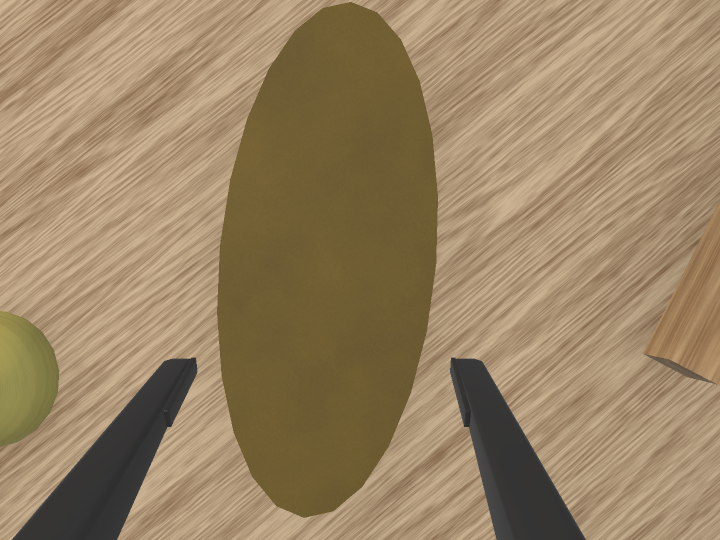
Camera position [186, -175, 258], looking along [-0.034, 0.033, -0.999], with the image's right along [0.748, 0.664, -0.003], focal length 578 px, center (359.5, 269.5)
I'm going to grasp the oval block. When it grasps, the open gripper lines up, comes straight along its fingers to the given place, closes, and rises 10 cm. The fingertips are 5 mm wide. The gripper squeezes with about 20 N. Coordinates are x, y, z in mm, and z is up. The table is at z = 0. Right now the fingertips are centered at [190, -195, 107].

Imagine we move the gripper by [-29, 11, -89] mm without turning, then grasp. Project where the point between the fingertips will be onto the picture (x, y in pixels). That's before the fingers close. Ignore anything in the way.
[303, 272]

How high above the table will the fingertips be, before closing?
18 mm

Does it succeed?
No

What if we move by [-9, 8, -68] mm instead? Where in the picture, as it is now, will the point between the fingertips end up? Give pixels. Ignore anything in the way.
[331, 312]

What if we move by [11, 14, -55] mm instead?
[383, 336]

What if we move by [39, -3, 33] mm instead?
[448, 525]

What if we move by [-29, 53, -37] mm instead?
[373, 170]

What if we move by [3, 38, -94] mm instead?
[402, 275]

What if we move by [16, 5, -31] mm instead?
[377, 375]

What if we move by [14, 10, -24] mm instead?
[386, 361]

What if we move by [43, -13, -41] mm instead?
[402, 466]
